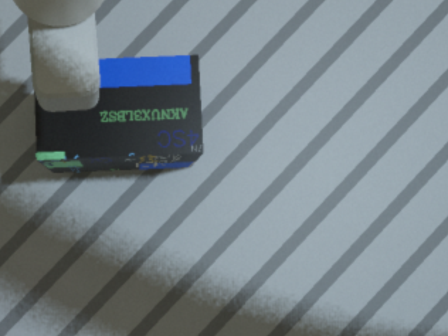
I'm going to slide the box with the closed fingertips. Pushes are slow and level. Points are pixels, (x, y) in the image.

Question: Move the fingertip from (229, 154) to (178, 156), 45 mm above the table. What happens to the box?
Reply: It slides, and turns clockwise by about 5° (seen from above).
